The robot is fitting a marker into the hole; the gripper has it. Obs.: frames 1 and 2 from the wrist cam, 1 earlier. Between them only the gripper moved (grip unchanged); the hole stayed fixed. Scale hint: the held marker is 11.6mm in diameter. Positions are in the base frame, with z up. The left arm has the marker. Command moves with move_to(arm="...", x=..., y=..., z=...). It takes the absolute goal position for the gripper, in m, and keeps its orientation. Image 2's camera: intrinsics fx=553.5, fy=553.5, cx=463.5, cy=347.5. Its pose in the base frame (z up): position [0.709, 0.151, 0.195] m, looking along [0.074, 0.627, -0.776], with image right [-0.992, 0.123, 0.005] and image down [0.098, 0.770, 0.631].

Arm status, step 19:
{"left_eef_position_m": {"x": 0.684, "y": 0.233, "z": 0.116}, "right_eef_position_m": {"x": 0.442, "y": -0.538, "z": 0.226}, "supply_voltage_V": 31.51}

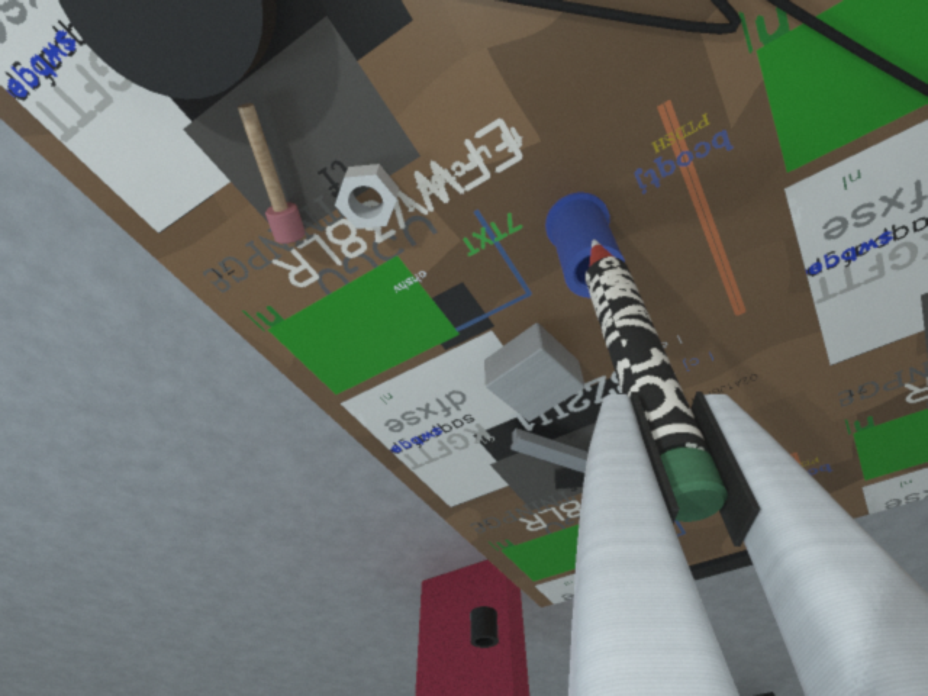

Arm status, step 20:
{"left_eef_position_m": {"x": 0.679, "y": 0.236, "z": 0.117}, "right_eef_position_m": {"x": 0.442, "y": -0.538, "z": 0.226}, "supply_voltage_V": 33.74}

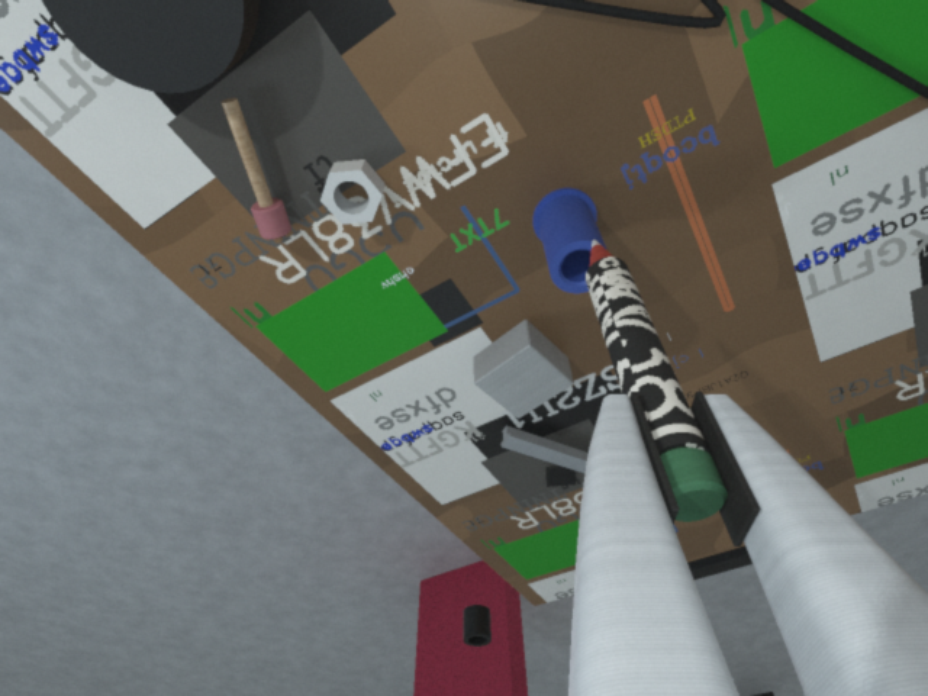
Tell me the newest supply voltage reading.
33.74 V
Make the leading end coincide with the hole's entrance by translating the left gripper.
move_to(arm="left", x=0.681, y=0.251, z=0.106)
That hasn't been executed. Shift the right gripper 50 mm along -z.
move_to(arm="right", x=0.442, y=-0.538, z=0.176)
